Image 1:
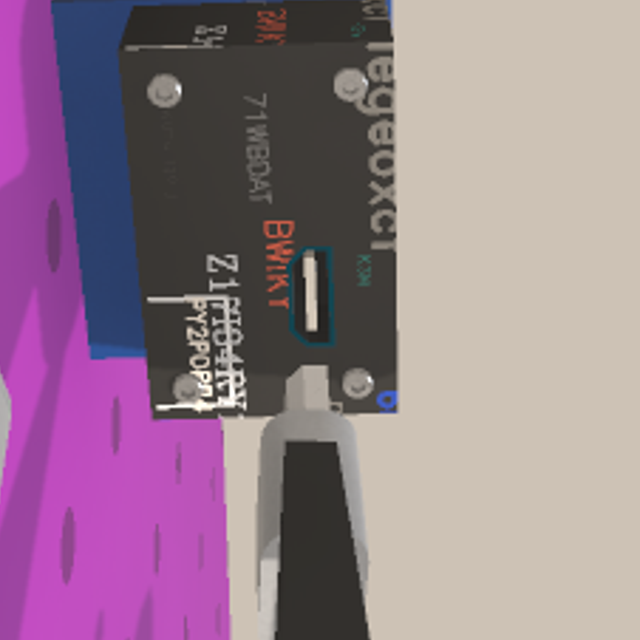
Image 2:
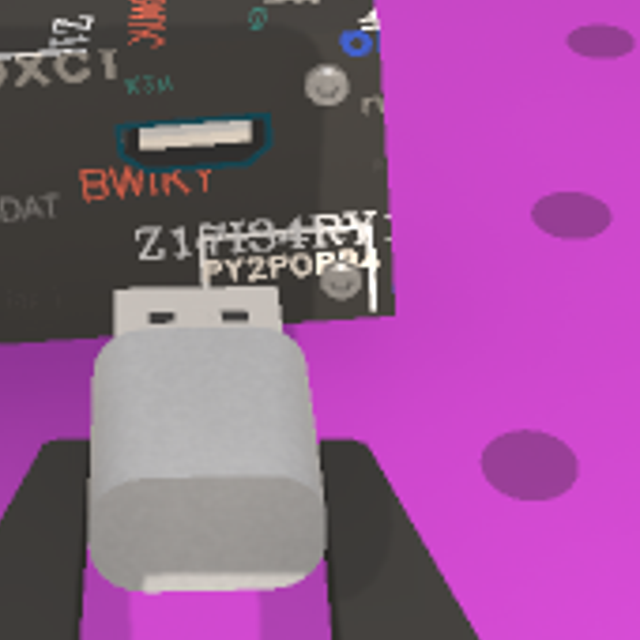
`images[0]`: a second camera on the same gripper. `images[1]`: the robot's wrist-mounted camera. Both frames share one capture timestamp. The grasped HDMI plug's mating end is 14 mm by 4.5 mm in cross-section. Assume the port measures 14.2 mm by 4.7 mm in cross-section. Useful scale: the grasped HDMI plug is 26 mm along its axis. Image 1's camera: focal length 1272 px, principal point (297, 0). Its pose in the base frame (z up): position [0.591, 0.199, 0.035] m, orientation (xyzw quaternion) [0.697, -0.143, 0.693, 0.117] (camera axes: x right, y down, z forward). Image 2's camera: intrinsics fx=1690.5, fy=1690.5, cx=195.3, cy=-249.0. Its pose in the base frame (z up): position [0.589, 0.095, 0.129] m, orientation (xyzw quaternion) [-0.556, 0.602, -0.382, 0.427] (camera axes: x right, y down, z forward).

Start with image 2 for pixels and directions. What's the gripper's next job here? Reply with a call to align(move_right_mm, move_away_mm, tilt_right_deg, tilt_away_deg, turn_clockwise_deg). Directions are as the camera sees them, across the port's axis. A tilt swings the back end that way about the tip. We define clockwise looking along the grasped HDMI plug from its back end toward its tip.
align(-0.1, -1.1, -2, 2, -5)
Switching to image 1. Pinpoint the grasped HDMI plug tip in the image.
(303, 413)
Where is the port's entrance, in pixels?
(310, 297)
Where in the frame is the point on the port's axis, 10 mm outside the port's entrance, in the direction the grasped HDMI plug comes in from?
(311, 342)
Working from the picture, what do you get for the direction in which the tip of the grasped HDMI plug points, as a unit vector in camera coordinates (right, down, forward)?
[-0.03, -0.38, 0.93]
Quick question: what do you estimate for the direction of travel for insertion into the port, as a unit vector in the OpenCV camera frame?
[0.00, -0.35, 0.94]
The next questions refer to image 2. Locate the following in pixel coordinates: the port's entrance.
(195, 144)
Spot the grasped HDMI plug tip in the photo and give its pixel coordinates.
(196, 307)
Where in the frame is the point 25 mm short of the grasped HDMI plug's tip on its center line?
(207, 522)
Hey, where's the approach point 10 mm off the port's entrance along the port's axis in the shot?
(194, 203)
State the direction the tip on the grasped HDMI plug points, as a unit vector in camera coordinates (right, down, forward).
[-0.03, -0.32, 0.95]
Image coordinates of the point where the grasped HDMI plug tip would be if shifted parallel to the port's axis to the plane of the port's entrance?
(196, 153)
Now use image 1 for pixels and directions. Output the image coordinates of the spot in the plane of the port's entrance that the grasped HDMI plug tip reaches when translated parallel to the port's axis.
(302, 298)
